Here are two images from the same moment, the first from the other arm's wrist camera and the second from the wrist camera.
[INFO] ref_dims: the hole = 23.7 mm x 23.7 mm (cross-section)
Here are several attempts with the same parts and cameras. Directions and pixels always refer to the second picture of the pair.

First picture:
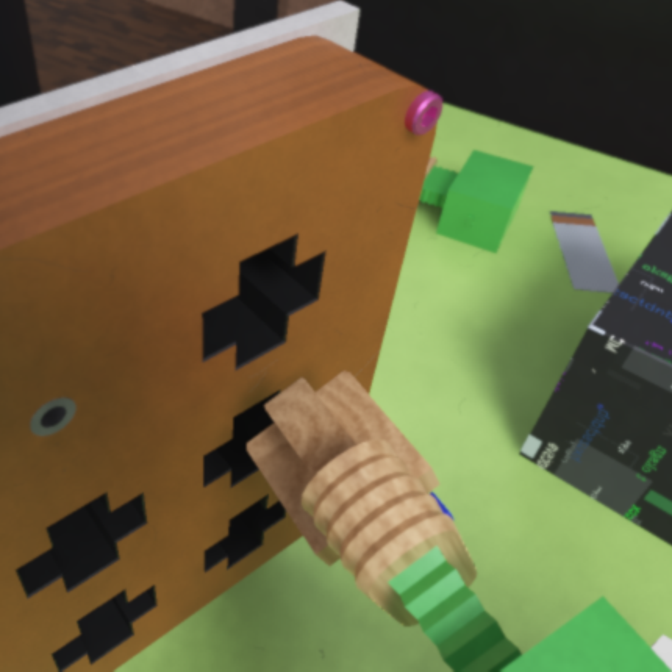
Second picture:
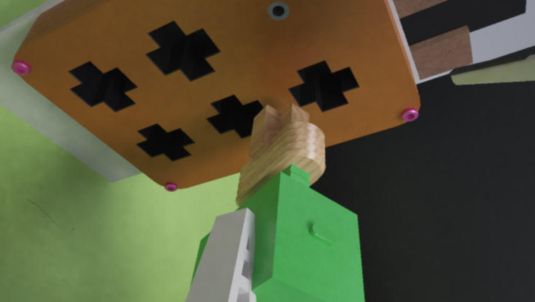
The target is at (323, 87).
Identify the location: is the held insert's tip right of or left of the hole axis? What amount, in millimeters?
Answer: 15.6 mm left
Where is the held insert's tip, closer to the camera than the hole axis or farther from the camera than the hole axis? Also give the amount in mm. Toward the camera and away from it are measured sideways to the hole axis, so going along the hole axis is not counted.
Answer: 6.8 mm farther
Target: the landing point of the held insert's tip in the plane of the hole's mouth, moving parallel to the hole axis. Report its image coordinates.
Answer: (283, 102)

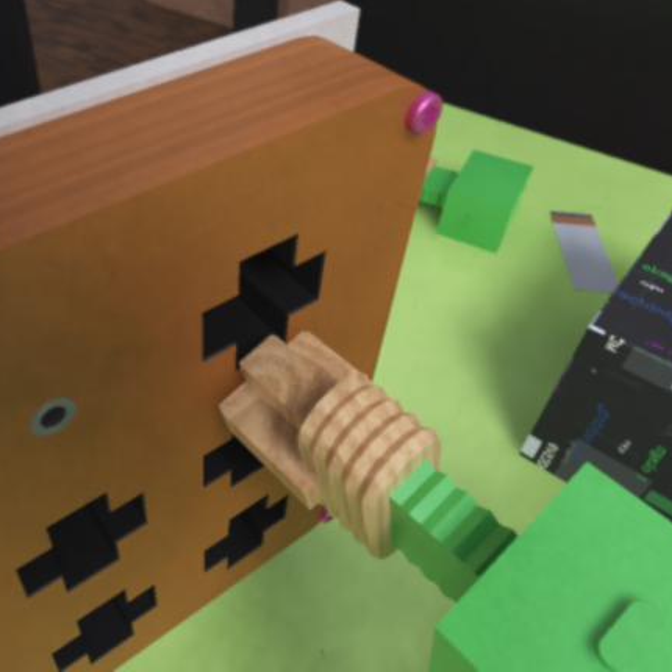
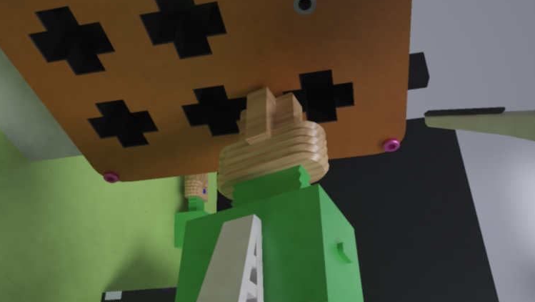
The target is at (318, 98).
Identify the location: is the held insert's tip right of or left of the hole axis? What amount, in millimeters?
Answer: 17.2 mm left
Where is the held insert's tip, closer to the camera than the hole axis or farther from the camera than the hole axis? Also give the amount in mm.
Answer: 2.8 mm farther
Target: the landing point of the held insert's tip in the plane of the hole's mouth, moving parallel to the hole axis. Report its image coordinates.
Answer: (271, 106)

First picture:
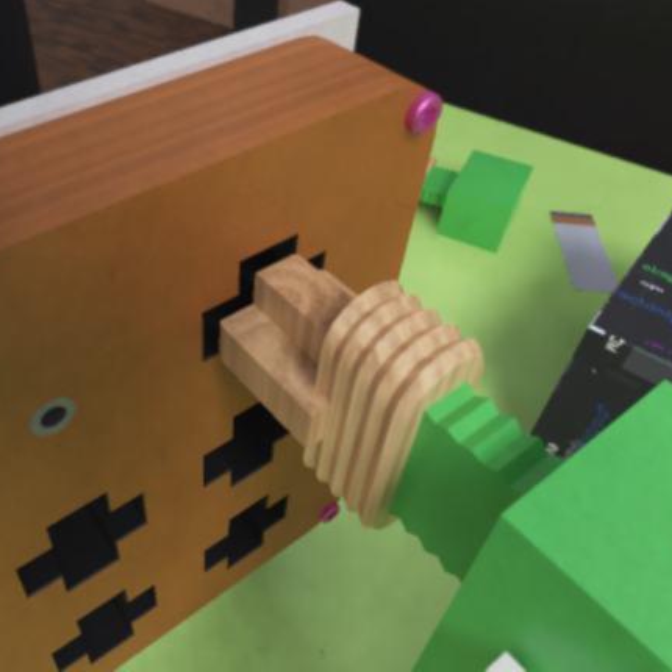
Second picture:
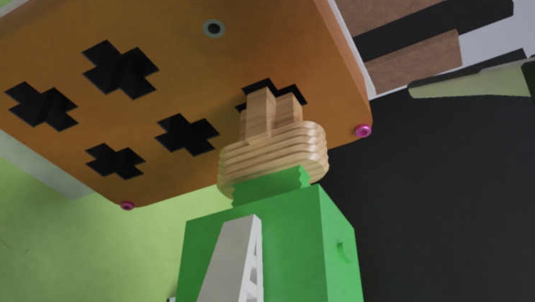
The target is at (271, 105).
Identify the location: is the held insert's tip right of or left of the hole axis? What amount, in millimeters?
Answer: 0.0 mm
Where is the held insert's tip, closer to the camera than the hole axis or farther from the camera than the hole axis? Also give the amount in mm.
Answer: 0.0 mm
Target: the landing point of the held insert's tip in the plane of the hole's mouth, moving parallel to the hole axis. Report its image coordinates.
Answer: (271, 105)

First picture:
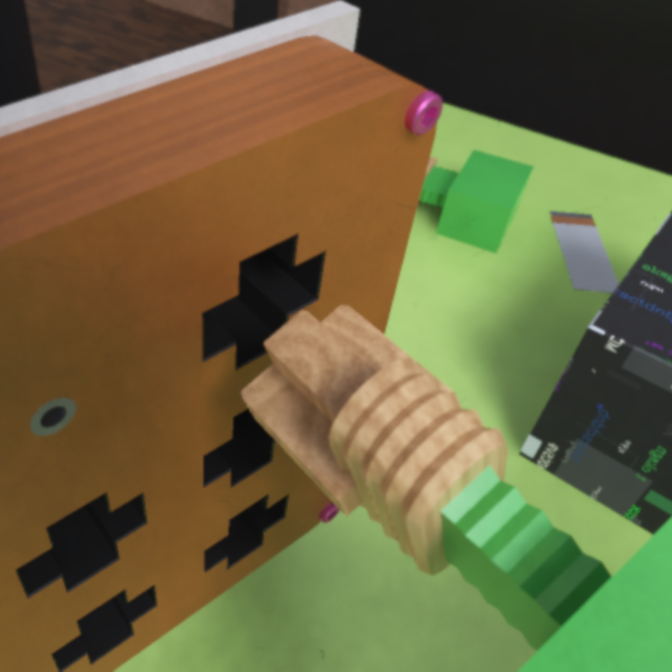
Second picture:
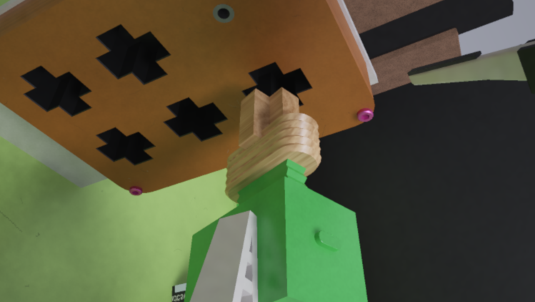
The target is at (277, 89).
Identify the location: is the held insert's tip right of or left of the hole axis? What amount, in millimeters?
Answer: 2.4 mm left
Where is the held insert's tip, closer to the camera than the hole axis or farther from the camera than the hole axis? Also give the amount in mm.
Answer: 1.1 mm closer
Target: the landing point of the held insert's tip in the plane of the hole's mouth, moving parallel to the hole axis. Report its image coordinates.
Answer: (270, 87)

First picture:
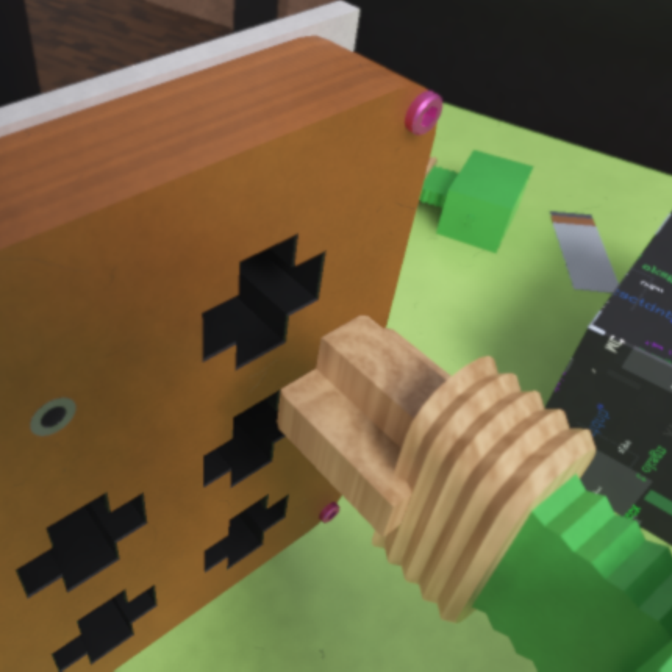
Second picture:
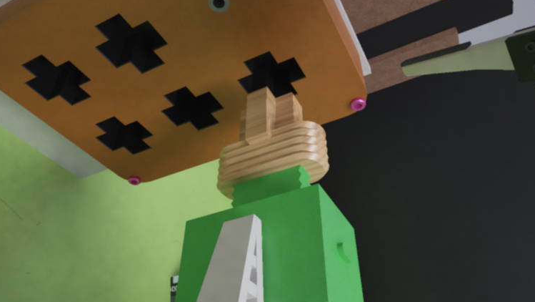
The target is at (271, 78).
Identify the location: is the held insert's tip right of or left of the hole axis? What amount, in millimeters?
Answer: 0.2 mm left
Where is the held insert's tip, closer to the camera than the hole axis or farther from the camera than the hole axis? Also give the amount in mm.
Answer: 1.1 mm closer
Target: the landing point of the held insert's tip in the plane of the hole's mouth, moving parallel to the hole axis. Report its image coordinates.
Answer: (271, 76)

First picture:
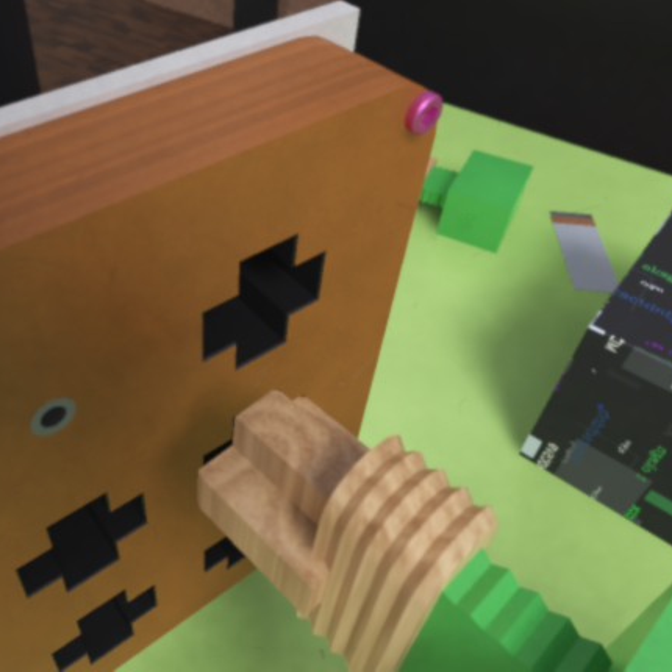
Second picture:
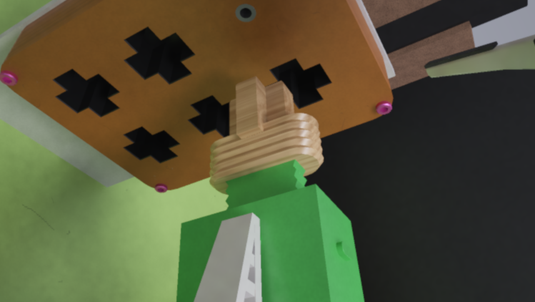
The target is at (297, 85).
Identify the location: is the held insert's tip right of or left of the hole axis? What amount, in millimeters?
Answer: 13.6 mm left
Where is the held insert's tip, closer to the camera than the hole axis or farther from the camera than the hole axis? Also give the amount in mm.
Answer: 9.7 mm closer
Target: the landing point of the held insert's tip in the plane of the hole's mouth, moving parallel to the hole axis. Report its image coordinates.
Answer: (261, 66)
